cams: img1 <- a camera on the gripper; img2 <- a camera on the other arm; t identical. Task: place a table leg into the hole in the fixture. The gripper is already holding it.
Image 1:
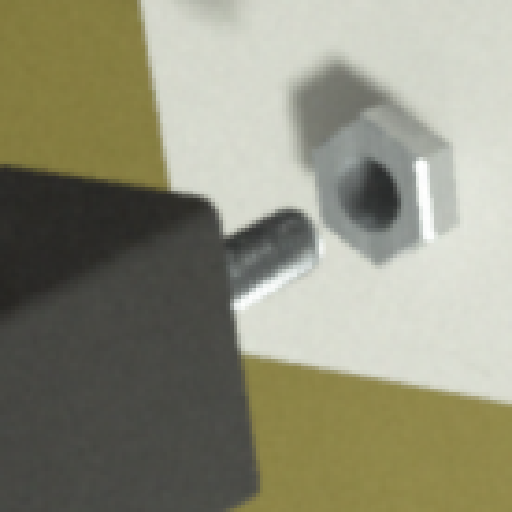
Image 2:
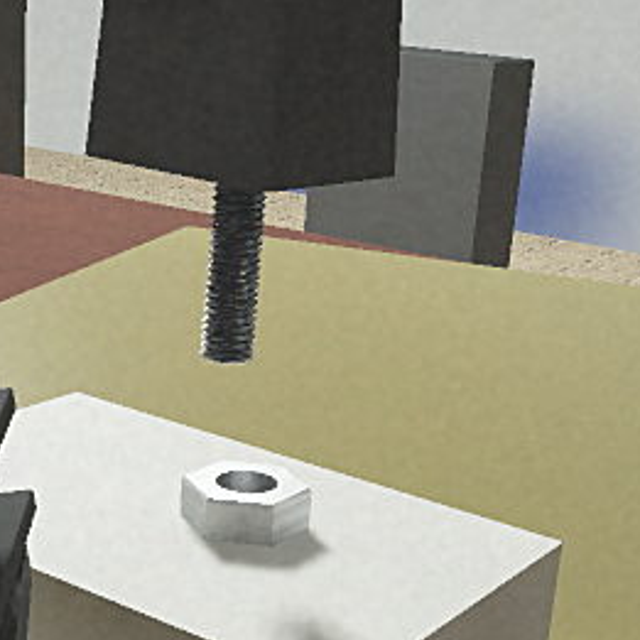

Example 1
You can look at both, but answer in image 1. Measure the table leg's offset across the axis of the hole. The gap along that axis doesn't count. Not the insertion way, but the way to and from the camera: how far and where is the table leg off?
3.3 mm too close to the camera

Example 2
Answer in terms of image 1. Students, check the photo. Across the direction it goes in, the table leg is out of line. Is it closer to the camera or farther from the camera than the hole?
Closer

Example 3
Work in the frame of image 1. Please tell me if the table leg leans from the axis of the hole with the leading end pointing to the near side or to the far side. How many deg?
Near side, 1°
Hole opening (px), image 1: (368, 194)
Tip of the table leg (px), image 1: (298, 238)
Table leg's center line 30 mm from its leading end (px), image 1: (43, 372)
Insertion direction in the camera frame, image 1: [0.61, -0.37, 0.70]
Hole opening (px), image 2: (246, 481)
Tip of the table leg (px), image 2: (226, 357)
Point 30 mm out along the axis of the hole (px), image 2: (264, 219)
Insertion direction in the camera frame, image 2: [-0.07, 0.95, 0.31]
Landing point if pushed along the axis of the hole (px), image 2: (219, 476)
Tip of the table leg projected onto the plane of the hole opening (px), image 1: (395, 188)

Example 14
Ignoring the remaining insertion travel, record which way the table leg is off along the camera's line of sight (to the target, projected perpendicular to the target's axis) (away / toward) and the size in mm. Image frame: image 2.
Away, 1.2 mm

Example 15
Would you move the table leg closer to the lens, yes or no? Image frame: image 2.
Yes
